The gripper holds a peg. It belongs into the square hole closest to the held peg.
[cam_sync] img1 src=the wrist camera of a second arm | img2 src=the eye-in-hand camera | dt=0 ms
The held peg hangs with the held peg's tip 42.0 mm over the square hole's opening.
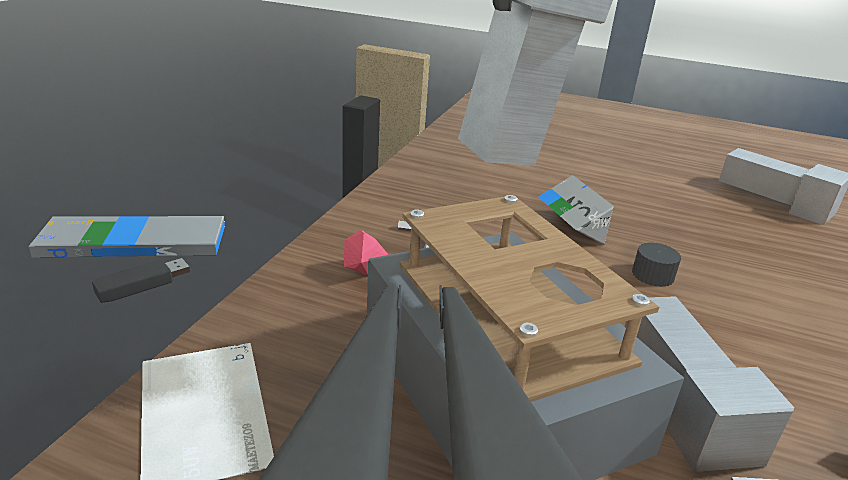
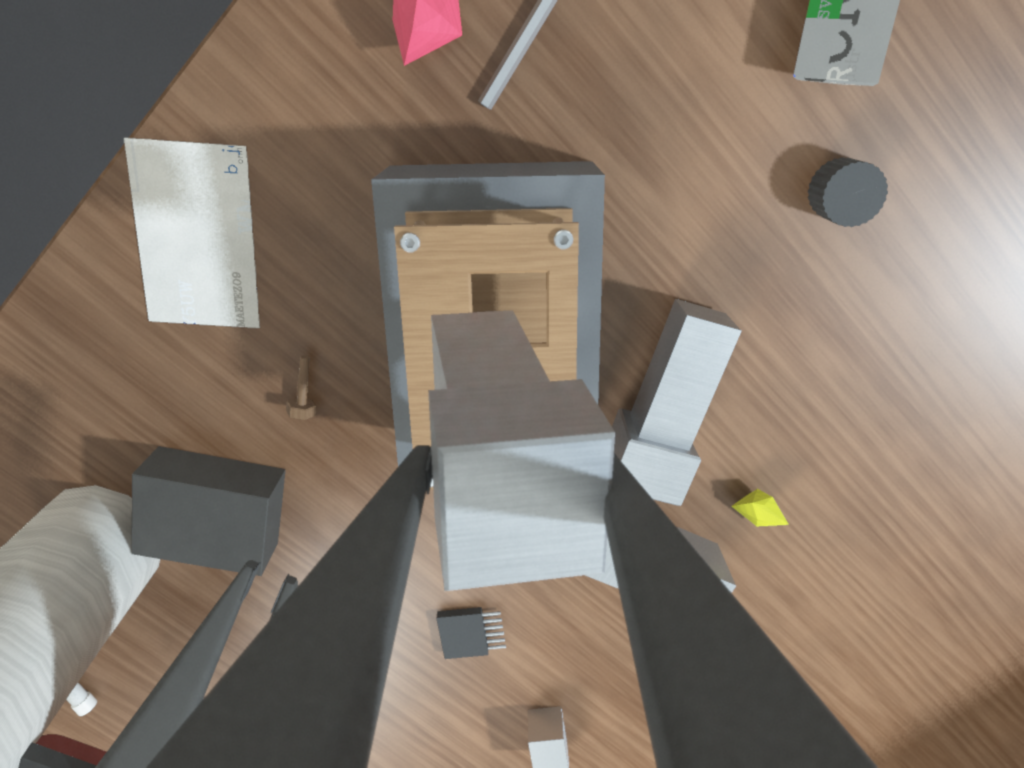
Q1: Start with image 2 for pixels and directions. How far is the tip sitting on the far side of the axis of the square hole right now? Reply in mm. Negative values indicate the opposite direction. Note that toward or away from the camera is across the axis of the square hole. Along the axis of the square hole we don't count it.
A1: 1.5

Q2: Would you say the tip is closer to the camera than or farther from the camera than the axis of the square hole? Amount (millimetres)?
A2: farther, 1.5 mm

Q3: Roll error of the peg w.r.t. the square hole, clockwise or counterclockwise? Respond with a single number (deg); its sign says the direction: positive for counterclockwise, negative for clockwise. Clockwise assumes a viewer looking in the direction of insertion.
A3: -1

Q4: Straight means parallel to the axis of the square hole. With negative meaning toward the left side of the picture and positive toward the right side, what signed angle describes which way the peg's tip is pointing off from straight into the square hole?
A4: -10°

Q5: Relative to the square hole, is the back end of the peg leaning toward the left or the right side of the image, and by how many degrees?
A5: Toward the right side, 10 degrees

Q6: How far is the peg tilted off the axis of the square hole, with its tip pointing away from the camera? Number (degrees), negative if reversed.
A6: -1
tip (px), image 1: [495, 152]
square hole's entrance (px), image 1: [505, 229]
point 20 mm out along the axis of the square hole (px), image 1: [510, 192]
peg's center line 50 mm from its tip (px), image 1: [531, 40]
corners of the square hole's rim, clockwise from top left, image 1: [466, 220], [513, 212], [545, 238], [495, 248]
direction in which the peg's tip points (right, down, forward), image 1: [-0.24, 0.86, 0.44]
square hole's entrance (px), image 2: [509, 310]
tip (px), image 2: [473, 350]
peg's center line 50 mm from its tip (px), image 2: [496, 423]
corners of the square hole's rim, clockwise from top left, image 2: [470, 274], [546, 273], [546, 344], [473, 345]
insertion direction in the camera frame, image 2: [0.00, -0.39, 0.92]
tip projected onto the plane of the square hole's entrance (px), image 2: [478, 311]
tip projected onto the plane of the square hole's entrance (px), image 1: [485, 233]
